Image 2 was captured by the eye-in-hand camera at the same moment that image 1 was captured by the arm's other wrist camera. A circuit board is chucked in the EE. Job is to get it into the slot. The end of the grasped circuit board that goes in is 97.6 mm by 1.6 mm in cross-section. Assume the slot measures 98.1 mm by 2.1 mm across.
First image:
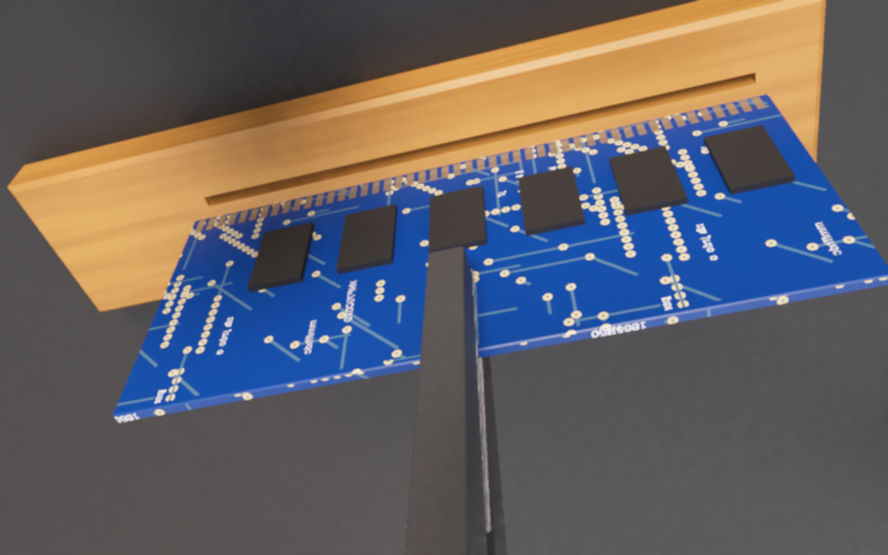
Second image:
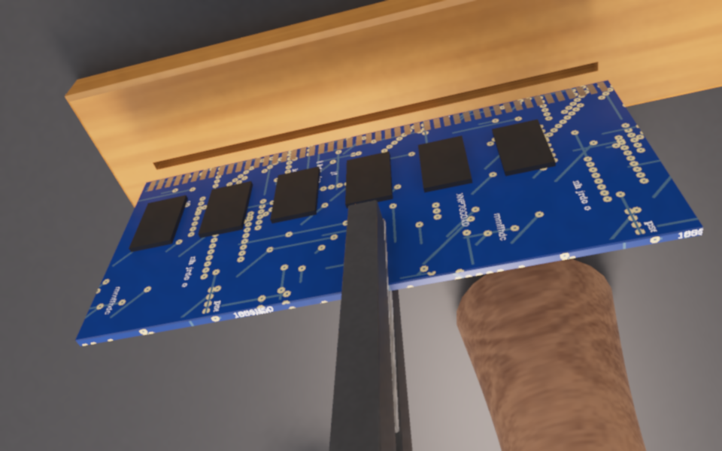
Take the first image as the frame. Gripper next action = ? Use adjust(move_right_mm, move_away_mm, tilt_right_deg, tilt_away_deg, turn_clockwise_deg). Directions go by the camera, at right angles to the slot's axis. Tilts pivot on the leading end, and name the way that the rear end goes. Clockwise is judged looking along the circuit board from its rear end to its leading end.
adjust(0.1, 0.1, 0, 0, 0)
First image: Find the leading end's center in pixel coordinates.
(465, 164)
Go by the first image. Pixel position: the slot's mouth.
(464, 143)
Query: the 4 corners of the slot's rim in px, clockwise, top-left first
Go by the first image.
(214, 195), (742, 75), (742, 86), (219, 204)
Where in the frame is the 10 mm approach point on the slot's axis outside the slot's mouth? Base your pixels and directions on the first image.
(466, 174)
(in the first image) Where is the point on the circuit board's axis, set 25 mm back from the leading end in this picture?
(468, 257)
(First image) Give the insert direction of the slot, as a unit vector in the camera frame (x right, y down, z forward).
[0.00, -0.64, 0.77]
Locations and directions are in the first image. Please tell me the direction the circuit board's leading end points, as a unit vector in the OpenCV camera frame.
[0.00, -0.64, 0.77]
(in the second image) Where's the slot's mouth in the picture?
(363, 119)
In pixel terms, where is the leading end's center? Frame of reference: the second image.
(363, 137)
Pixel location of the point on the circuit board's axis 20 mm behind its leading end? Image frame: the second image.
(364, 195)
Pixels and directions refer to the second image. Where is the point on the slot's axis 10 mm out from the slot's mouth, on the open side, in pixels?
(363, 144)
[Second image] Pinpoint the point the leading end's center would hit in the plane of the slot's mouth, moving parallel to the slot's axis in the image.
(363, 119)
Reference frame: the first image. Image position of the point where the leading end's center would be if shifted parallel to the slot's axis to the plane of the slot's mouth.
(464, 143)
